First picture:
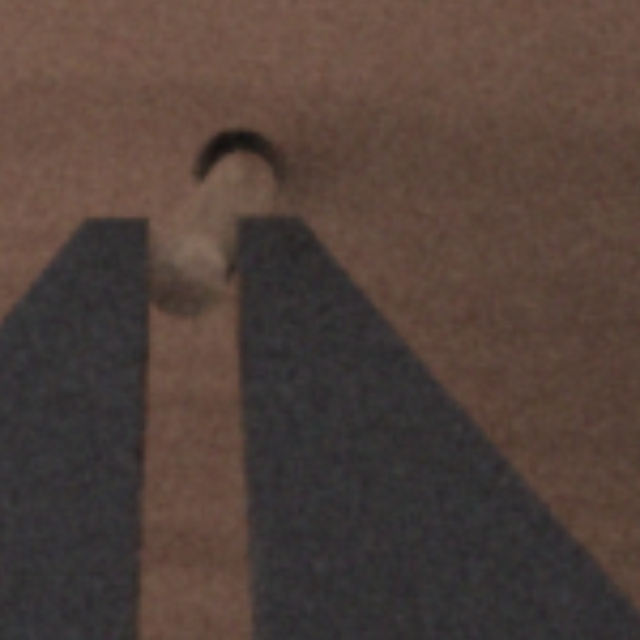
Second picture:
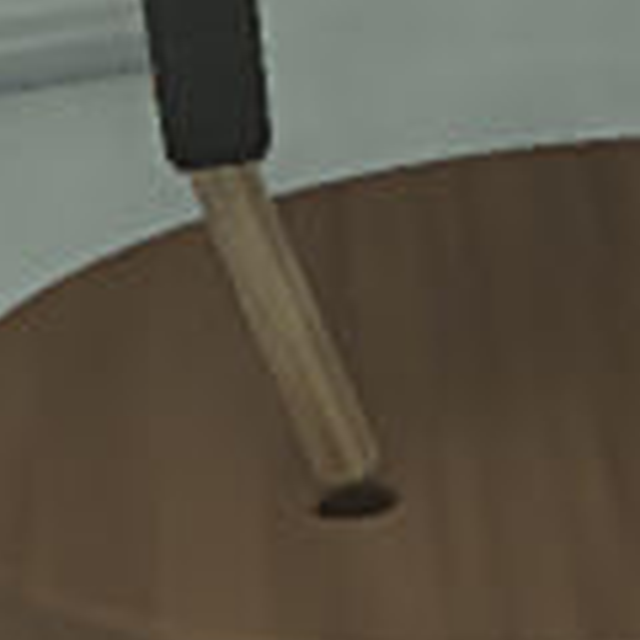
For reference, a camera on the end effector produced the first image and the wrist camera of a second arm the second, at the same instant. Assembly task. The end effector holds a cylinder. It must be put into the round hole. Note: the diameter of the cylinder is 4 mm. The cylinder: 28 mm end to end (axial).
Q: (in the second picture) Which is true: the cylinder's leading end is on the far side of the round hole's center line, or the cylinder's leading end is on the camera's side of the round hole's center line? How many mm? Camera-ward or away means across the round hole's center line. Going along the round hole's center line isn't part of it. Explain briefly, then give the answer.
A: The second picture: tip at (348, 465), round hole at (355, 501)
The first picture: tip at (242, 184), round hole at (239, 170)
Let g be the gap along the axis, d the offset away from the second picture's camera, and s the offset to the right in the second picture
s ≈ -0.1 mm
In the second picture it looks 2.3 mm out along the axis: 0.92 g + 0.39 d = 2.3
In the first picture it looks 0.1 mm across the axis (right is positive): 0.99 d - 0.1 s = 0.1
Solving: g = 2.5 mm, d = 0.1 mm
So: far side, 0.1 mm
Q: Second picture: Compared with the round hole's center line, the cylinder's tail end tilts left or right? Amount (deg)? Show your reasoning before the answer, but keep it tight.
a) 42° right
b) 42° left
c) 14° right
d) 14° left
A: Tip at (348, 465)
20 mm back along its center line: (232, 194)
If it were straight, that would be at (313, 157)
The difference has a component of 84.3 px left
At about 16.75 px/mm, that's 84.3 / 16.75 = 5.0 mm
Its tail end leans asin(5.0 / 20) = 14° that way, so its tip points right
So: d
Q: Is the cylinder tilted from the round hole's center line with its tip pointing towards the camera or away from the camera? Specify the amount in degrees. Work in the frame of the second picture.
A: away, 8°
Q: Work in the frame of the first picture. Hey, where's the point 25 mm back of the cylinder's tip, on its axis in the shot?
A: (192, 263)
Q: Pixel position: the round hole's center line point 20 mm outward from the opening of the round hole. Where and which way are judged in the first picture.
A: (249, 322)
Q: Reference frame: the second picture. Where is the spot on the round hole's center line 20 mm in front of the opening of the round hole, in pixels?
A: (319, 196)
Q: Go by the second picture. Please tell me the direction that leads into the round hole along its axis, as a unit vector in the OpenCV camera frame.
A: [0.11, 0.89, 0.44]
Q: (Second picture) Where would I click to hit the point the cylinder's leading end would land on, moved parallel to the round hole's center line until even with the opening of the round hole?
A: (353, 500)
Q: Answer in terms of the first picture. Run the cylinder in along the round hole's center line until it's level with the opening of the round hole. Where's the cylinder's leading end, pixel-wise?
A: (241, 168)
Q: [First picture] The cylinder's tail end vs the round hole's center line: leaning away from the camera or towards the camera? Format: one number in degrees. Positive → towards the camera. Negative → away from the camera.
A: 15
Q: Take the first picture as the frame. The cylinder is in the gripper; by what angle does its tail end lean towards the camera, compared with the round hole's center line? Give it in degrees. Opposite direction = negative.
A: 15
